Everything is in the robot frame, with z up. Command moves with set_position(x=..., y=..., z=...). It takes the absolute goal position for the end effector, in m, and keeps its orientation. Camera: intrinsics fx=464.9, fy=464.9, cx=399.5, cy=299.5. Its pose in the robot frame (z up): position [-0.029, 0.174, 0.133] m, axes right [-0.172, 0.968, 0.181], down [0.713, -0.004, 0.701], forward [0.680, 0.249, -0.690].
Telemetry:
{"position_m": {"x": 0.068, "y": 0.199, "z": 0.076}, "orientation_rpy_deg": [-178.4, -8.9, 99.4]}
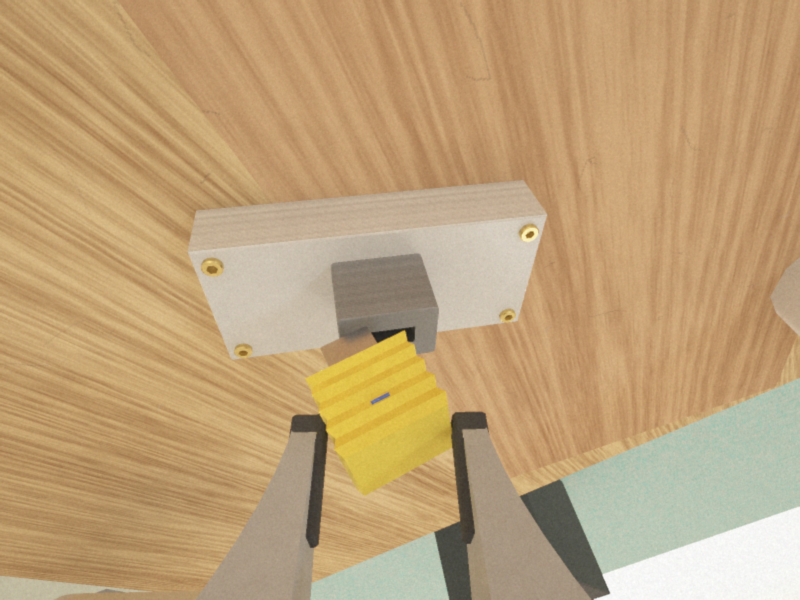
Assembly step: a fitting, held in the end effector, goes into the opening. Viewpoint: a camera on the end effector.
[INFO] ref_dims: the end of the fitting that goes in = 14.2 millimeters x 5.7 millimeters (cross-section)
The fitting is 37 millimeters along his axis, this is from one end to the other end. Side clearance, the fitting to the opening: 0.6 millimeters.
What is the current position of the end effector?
{"x": 0.068, "y": 0.199, "z": 0.076}

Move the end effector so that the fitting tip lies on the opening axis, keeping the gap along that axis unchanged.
set_position(x=0.069, y=0.212, z=0.076)

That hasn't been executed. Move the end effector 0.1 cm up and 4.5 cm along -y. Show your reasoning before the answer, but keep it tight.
Now at {"x": 0.068, "y": 0.199, "z": 0.076}
Move by {"x": 0.000, "y": -0.045, "z": 0.001}
x: 0.068 + 0.000 = 0.068
y: 0.199 - 0.045 = 0.154
z: 0.076 + 0.001 = 0.077
So: set_position(x=0.068, y=0.154, z=0.077)

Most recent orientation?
[-178.4, -8.9, 99.4]
